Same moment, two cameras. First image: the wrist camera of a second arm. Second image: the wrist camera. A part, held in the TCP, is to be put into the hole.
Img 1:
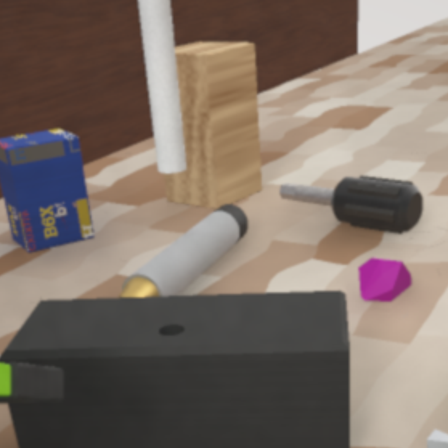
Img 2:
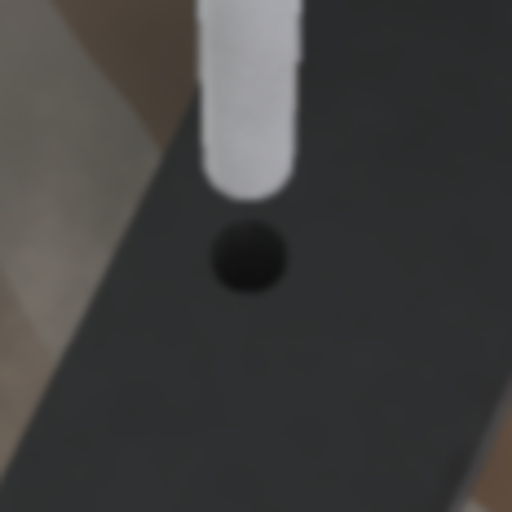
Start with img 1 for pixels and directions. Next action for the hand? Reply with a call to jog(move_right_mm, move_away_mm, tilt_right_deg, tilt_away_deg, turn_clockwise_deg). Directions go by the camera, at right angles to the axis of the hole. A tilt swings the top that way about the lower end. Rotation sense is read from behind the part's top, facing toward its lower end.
jog(-4.9, -1.1, 0, 0, 0)
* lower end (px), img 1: [172, 169]
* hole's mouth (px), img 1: [171, 330]
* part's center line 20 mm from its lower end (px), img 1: [162, 79]
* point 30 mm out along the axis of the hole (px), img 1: [157, 217]
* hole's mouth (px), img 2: [249, 256]
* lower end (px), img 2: [248, 157]
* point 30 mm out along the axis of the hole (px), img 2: [249, 144]
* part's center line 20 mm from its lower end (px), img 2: [248, 64]
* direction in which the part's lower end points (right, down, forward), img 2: [-0.01, 0.30, 0.95]
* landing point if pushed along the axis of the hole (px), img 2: [247, 309]
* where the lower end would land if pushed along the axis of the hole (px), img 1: [189, 326]
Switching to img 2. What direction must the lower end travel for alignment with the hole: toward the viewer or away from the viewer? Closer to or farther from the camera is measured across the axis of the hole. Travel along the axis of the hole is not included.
away
